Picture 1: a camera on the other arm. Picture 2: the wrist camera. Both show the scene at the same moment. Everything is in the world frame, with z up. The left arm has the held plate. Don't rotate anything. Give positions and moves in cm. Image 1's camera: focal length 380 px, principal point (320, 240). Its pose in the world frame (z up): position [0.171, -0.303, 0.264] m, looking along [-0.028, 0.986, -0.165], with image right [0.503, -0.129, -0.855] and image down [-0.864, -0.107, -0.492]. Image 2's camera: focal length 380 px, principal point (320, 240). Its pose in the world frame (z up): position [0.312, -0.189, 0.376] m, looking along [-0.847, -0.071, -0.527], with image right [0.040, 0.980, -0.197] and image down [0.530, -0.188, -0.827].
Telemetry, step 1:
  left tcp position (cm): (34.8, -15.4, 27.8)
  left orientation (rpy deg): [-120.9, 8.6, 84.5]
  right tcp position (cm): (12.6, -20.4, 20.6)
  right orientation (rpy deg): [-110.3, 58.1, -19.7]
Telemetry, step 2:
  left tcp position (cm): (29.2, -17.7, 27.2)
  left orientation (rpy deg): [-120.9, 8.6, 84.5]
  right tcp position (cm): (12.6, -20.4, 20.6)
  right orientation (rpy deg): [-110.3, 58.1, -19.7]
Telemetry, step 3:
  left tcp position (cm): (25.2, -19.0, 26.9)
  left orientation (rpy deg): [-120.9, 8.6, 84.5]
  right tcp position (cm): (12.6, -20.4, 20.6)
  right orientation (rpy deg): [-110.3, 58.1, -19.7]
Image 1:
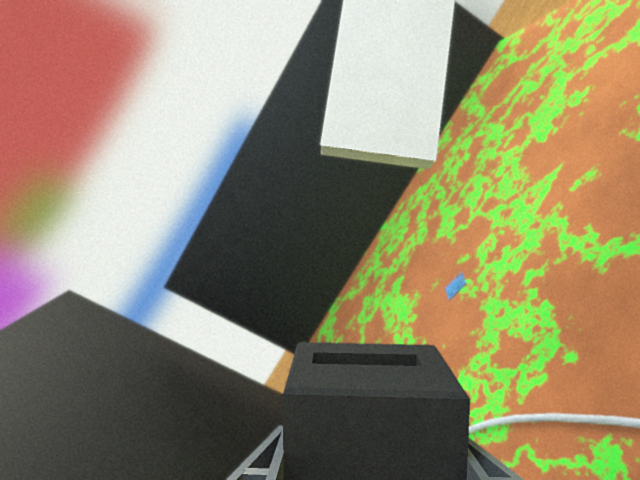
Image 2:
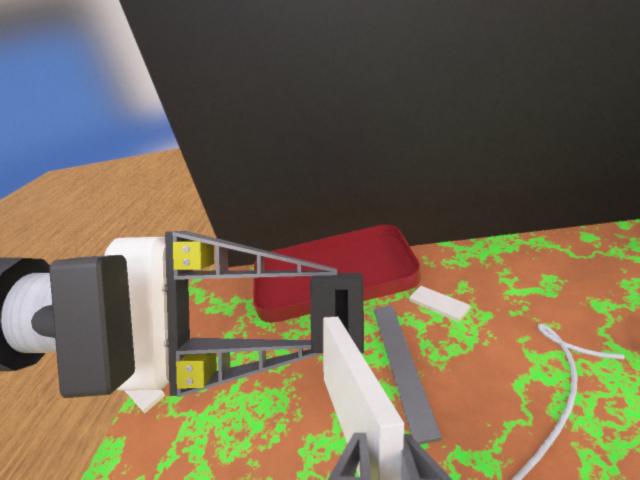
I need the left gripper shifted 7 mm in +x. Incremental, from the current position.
(0.7, 0.0, 0.0)

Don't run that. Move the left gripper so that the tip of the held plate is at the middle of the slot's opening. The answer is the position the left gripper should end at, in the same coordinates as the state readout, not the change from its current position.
(20.3, -18.5, 24.1)

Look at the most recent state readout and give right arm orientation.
[-110.3, 58.1, -19.7]
